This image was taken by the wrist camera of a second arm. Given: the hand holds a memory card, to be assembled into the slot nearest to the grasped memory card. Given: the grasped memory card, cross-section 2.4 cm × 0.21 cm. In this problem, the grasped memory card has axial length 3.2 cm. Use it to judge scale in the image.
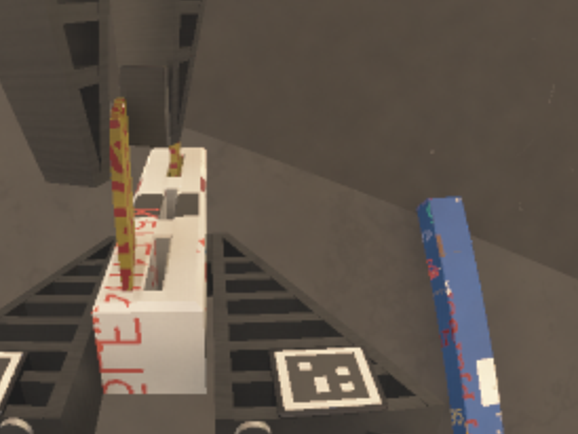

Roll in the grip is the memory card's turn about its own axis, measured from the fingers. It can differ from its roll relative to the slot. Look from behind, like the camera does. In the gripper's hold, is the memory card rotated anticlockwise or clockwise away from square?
It's rotated anticlockwise by 27 degrees.
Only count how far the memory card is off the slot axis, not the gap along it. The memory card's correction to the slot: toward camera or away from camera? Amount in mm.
Away from camera, 2.1 mm.
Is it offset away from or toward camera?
Toward
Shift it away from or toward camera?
Away
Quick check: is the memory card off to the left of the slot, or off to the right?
It's off to the left.
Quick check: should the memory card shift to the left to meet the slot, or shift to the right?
It should shift to the right.
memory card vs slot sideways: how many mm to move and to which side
5.9 mm, right
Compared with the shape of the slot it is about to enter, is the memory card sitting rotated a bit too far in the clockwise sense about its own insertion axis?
No
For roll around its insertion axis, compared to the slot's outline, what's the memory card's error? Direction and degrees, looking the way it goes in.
Counterclockwise 5°
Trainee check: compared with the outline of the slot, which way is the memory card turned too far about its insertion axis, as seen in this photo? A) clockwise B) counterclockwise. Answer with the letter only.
B
